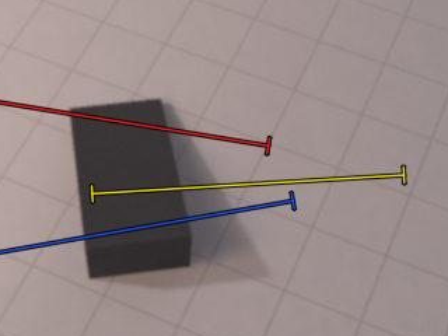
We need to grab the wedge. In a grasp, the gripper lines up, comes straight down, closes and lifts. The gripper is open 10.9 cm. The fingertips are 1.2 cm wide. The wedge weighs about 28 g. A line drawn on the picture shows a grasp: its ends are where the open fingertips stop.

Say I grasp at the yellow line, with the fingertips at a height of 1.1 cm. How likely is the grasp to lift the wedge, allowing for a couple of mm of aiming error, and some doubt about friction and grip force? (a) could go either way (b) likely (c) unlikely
c
